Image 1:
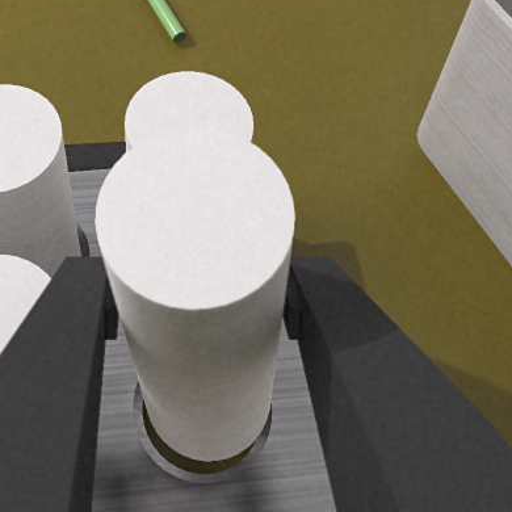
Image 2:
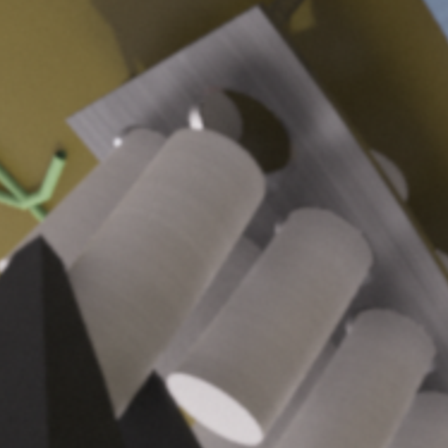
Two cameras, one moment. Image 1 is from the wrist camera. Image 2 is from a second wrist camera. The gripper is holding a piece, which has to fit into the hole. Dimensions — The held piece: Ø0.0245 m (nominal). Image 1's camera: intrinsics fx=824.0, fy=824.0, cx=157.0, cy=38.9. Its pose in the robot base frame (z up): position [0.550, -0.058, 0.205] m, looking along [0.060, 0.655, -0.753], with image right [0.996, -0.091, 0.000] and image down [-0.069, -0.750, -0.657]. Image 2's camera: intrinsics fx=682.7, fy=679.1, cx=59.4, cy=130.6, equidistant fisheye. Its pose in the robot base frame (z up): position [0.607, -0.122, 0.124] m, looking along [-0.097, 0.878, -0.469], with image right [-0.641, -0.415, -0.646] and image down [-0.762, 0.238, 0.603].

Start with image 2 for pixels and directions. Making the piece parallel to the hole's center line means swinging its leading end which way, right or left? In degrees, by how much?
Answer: Right, 5°

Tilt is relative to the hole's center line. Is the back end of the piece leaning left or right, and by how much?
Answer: Right, 5°

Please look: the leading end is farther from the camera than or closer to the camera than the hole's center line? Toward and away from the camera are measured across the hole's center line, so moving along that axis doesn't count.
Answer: Closer

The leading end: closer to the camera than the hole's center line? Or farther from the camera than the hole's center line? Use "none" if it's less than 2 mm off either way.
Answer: none
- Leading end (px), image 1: (207, 392)
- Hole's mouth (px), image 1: (202, 406)
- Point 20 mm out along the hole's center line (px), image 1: (206, 372)
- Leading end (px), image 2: (215, 170)
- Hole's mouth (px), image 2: (241, 136)
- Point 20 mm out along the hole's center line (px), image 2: (195, 192)
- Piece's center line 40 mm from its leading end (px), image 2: (116, 310)
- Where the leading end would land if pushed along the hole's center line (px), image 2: (244, 134)
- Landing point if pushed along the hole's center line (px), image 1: (204, 413)

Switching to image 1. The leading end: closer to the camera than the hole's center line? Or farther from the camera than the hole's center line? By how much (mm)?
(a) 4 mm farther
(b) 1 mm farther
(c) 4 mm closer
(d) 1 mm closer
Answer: d

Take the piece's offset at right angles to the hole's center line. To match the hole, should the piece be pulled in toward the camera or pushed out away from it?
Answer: Pushed out
